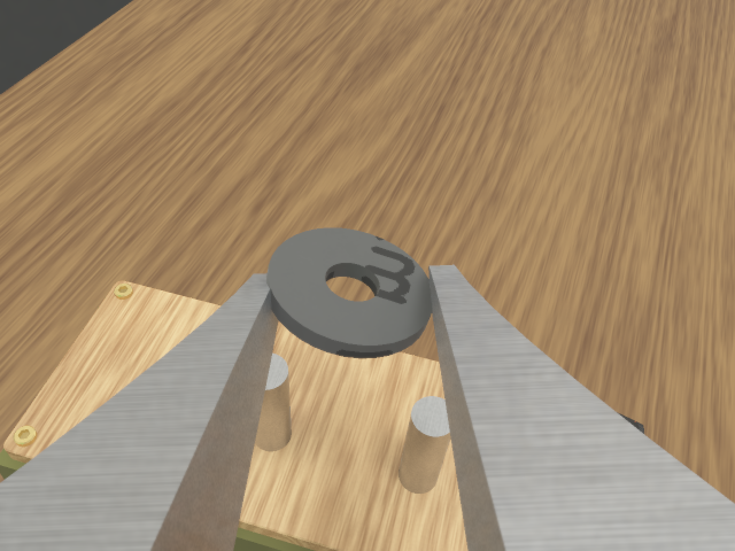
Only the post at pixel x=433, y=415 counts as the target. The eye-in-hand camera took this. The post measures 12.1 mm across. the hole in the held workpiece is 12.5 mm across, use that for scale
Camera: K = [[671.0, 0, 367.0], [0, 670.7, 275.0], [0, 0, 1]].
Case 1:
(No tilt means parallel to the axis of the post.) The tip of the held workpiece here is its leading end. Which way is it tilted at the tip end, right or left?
left
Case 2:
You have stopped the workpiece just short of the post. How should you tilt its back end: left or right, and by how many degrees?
Left, 9°
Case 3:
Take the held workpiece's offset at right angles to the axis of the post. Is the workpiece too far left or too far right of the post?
left
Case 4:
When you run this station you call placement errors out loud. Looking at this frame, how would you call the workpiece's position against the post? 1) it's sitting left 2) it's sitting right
1
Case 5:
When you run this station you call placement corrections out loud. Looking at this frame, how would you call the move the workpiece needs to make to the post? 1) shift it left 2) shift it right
2
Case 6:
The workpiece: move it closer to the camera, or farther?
Closer
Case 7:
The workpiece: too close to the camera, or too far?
Too far
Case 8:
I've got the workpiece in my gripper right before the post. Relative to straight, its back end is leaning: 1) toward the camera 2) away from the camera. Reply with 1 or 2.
2
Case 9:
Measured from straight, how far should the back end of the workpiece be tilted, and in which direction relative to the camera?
9°, toward the camera
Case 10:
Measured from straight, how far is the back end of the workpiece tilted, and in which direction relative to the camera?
9°, away from the camera
